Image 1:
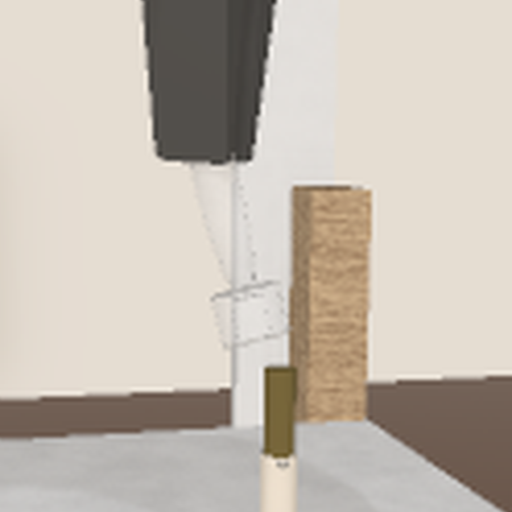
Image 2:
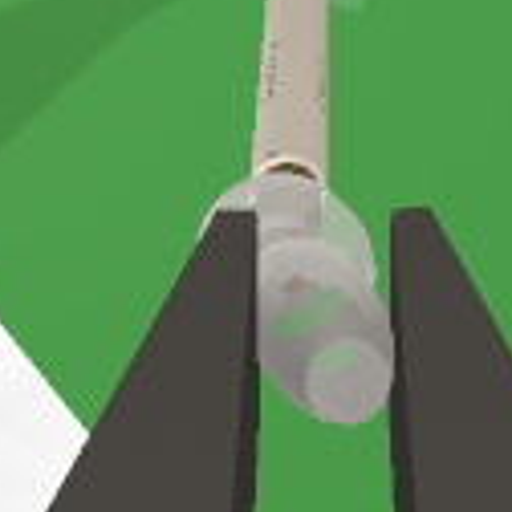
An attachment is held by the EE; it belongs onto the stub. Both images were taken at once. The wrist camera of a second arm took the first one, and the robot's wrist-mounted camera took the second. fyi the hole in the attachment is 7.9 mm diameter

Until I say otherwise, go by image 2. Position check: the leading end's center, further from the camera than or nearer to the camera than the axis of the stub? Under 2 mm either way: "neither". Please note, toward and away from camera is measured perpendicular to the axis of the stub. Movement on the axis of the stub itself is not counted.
nearer
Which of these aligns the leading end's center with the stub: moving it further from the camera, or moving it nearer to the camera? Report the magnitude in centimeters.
0.6 cm further
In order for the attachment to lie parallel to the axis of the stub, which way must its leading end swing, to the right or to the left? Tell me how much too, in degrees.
5 degrees right
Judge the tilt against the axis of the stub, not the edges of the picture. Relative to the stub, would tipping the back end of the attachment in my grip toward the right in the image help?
No
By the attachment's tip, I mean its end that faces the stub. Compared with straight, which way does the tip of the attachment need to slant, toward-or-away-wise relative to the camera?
Toward the camera
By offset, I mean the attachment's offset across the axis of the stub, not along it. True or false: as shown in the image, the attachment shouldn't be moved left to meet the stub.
True
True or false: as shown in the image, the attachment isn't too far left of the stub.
False
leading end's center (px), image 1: (257, 340)
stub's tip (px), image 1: (280, 368)
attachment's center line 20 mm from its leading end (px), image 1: (235, 254)
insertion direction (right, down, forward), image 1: [-0.02, 0.98, 0.21]
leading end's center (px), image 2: (277, 254)
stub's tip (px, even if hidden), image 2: (284, 277)
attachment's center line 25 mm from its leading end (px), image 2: (301, 295)
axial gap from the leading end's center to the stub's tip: 0.6 cm
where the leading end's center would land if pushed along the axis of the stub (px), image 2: (279, 226)
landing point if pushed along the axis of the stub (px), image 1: (256, 366)
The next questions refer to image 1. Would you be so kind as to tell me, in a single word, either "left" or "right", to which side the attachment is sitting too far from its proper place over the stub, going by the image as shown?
left
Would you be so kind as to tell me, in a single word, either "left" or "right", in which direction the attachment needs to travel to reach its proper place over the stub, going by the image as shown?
right
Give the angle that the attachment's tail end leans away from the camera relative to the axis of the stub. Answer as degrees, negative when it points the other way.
13
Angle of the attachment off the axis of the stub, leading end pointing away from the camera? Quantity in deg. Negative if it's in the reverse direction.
-13
